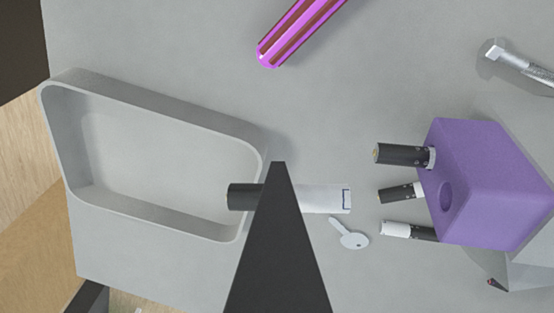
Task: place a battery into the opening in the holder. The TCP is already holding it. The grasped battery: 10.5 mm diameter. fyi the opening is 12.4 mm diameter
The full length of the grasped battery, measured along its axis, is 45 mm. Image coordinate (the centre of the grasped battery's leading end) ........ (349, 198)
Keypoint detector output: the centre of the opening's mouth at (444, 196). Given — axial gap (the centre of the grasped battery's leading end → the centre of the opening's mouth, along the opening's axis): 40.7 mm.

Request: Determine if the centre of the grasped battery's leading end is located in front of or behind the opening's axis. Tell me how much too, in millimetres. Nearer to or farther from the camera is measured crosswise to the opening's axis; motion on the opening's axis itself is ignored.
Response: In front, 20 mm
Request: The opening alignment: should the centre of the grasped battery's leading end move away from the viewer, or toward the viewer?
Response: Away
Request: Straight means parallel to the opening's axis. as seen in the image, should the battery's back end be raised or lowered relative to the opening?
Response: it should be raised.
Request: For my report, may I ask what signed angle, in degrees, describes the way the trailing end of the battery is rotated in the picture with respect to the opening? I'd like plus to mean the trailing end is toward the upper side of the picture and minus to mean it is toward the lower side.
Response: -6°
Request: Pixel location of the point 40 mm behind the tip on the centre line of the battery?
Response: (240, 196)
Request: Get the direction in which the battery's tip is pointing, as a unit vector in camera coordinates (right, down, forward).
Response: [0.99, 0.00, -0.11]
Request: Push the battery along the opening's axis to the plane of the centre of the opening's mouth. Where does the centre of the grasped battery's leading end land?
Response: (470, 212)
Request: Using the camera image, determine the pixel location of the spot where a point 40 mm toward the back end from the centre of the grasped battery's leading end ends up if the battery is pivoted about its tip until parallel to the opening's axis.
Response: (241, 186)
